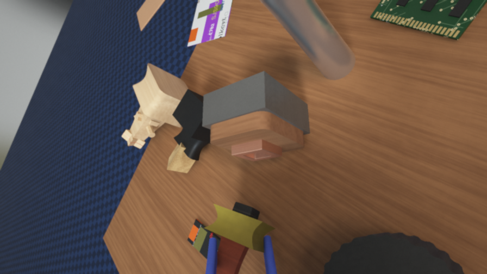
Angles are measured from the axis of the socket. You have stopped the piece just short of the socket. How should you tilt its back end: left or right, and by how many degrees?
Right, 21.0°
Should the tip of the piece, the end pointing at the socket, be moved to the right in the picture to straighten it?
No
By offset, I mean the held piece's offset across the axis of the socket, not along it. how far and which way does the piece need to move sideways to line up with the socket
5.9 mm right
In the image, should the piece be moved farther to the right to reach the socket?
Yes
